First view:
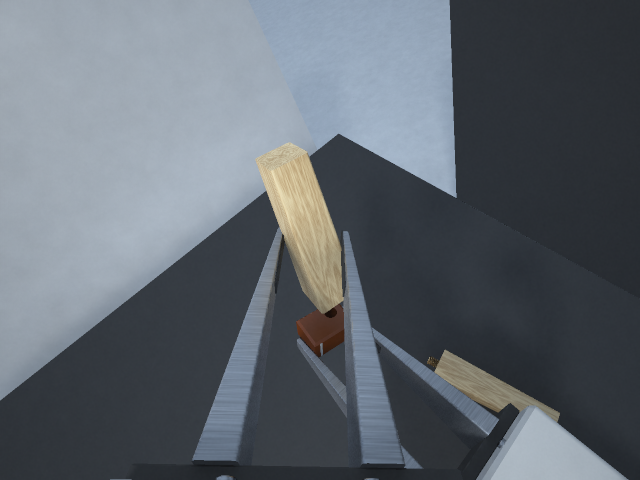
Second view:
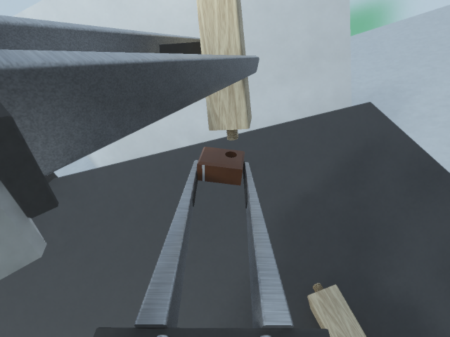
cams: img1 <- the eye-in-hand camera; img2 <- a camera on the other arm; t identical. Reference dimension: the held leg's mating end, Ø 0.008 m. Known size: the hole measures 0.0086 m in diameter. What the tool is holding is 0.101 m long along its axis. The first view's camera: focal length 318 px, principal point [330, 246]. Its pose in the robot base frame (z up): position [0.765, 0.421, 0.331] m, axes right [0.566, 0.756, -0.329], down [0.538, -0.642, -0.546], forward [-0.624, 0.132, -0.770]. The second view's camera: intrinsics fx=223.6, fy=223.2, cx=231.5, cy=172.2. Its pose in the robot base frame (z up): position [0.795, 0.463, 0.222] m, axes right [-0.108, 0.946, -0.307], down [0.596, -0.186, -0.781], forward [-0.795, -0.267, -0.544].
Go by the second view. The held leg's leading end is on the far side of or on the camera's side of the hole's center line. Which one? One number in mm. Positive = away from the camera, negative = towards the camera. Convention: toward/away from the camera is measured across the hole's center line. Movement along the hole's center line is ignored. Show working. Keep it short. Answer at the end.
The second view: tip at [232, 138], hole at [231, 154]
The first view: tip at [332, 300], hole at [330, 312]
Let g be the gap along the axis, d the offset away from the second view's camera, and s the offset to the right in the second view
s ≈ 0.4 mm
In the second view it looks 11.1 mm out along the axis: 0.84 g + 0.54 d = 11.1
In the first view it looks 1.7 mm across the axis (right is positive): -0.6 d + 0.8 s = 1.7
Solving: g = 14.7 mm, d = -2.3 mm
So: -2.3
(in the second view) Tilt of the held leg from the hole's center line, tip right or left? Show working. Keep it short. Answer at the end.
Tip at [232, 138]
50 mm back along its center line: [225, 56]
If it were straight, that would be at [239, 57]
The difference has a component of 14.6 px left
At about 1.79 px/mm, that's 14.6 / 1.79 = 8.2 mm
Its back end leans asin(8.2 / 50) = 9° that way, so its tip points right
So: right
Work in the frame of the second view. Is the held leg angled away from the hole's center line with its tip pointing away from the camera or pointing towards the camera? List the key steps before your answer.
If it were straight, the held leg would be seen about 62° from end-on
It's seen about 69° from end-on
Its back end leans 69 - 62 = 7° away from the camera, so its tip points towards the camera
So: towards
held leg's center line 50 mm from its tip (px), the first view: [311, 242]
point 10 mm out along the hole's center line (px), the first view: [330, 303]
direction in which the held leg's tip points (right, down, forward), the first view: [0.23, 0.72, 0.65]
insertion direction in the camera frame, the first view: [0.02, 0.75, 0.66]
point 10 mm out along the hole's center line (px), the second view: [231, 142]
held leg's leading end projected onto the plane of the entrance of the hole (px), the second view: [231, 156]
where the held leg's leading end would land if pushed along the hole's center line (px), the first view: [333, 314]
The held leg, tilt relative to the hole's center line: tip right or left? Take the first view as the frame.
right
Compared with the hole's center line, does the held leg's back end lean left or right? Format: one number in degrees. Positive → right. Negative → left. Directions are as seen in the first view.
-12
